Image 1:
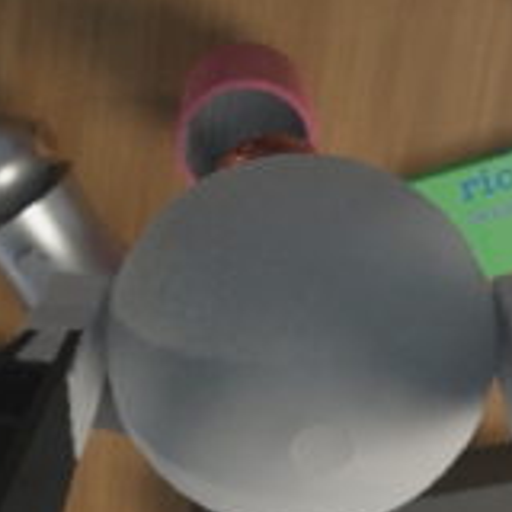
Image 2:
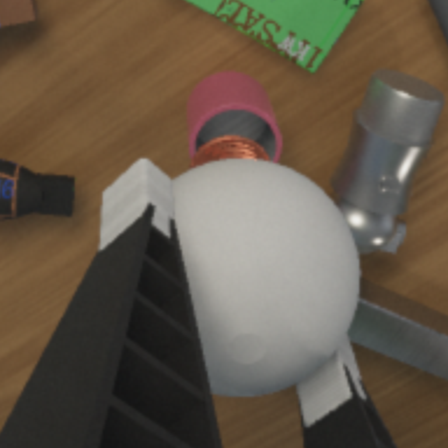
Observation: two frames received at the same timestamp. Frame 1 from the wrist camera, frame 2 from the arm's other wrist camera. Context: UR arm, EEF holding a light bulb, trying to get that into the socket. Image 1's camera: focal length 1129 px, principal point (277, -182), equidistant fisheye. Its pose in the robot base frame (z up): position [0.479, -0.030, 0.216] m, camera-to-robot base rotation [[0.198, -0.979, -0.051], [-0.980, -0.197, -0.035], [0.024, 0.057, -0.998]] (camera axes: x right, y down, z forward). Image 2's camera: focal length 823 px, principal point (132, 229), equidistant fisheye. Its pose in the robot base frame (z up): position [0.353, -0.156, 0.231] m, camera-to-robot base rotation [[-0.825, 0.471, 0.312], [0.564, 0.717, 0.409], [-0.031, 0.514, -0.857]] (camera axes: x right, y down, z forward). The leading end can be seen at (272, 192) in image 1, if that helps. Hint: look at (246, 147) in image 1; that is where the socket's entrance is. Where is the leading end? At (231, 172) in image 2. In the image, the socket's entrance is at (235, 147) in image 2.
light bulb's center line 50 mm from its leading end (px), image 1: (295, 313)
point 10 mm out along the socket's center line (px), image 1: (246, 163)
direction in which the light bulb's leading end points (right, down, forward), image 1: [-0.07, -0.06, 1.00]
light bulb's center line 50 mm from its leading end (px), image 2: (239, 257)
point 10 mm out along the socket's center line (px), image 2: (238, 160)
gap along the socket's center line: 25.8 mm
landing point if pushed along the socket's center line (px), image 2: (225, 137)
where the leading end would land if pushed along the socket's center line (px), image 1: (270, 147)
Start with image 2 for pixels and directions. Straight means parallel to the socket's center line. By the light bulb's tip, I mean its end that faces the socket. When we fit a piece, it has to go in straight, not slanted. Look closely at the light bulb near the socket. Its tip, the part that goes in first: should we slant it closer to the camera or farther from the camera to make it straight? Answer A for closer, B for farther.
A
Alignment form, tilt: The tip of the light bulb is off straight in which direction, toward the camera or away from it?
The tip is off straight by 2° away from the camera.
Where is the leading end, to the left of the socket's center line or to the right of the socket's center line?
left
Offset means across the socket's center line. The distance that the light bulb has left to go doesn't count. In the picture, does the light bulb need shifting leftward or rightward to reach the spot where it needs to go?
It needs shifting rightward.
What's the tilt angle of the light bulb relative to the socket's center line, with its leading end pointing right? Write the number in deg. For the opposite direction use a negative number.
1
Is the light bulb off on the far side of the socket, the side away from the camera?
No
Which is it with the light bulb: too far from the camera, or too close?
Too close to the camera, 4.3 mm.
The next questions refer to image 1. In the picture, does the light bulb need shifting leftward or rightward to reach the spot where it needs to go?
It needs shifting leftward.
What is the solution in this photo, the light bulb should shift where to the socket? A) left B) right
A
